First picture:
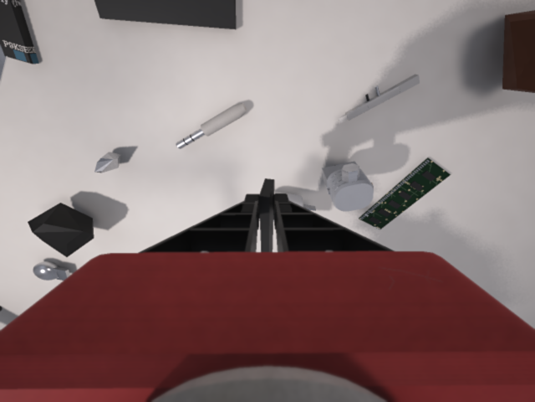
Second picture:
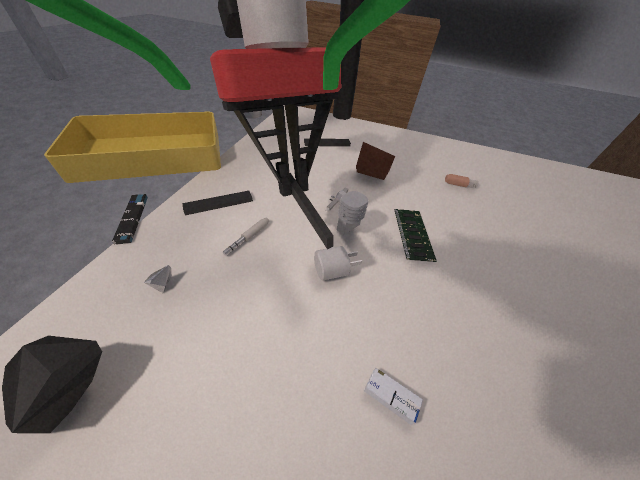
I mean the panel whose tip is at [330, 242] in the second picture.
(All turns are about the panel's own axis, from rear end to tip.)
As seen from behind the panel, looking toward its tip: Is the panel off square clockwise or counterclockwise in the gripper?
Clockwise
